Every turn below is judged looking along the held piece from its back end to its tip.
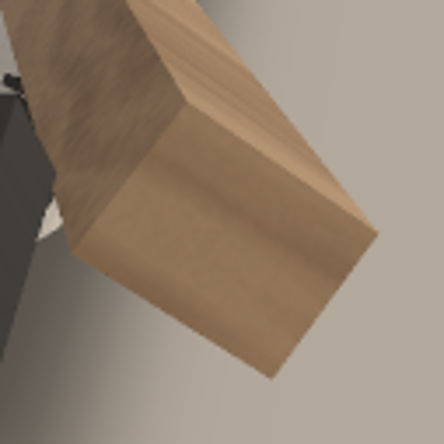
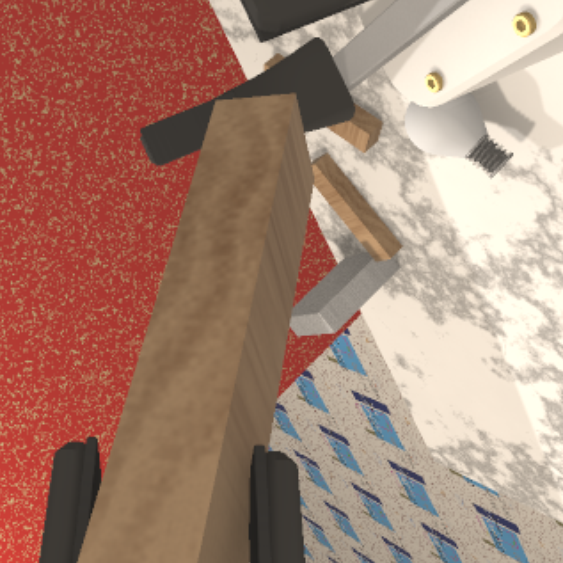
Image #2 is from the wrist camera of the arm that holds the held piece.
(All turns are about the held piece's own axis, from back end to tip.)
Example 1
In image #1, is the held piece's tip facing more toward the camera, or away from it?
toward
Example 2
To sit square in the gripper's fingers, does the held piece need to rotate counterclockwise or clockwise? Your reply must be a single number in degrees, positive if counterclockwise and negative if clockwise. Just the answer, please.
-17
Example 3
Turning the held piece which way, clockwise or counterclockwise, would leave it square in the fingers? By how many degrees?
clockwise, 17°
